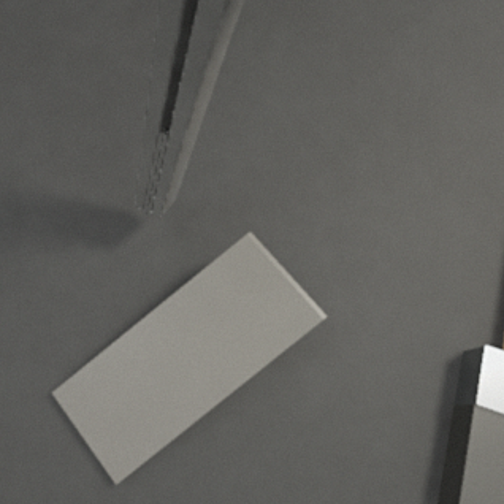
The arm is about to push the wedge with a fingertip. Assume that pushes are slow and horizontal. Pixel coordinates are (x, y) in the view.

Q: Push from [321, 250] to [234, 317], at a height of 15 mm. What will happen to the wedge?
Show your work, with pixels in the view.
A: In the view, it goes mostly left.
The center of mass is at [208, 338].
The push's line passes through the center of mass.
Pushing left, through the center of mass, slides it with almost no turn.
Answer: It slides along with almost no turn.
